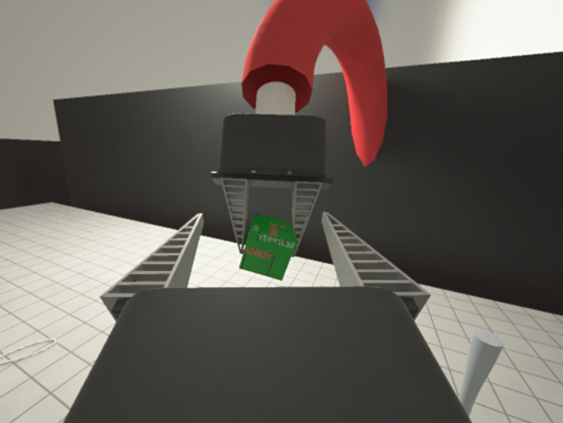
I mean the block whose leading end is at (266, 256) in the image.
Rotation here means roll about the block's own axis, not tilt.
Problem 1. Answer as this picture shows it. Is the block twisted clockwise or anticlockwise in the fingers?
Clockwise
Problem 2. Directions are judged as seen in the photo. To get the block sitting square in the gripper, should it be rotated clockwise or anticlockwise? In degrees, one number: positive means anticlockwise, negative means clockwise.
13.9
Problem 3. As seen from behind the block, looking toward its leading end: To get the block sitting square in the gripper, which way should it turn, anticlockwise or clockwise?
Clockwise
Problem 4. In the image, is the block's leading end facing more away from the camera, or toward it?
Toward
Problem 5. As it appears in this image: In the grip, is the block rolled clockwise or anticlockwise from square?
Clockwise
